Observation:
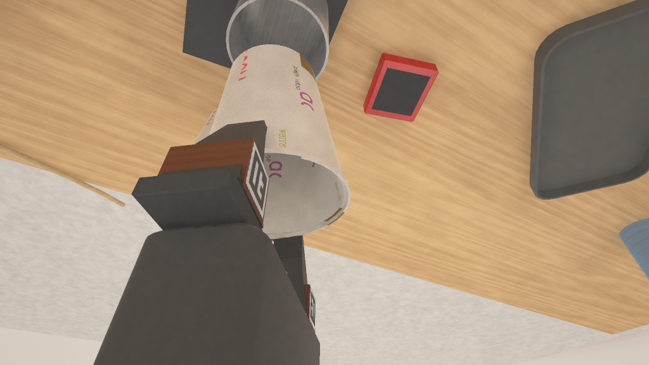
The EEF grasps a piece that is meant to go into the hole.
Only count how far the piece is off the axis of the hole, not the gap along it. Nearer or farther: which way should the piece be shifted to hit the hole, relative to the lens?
Nearer
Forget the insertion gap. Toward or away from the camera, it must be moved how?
Toward the camera
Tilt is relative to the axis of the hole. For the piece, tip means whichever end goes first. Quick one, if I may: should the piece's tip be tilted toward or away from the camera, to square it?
Away
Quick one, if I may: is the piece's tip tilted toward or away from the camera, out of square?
Toward
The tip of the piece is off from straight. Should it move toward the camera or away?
away
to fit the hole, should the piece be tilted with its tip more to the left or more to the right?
right
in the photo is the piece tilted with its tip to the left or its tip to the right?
left
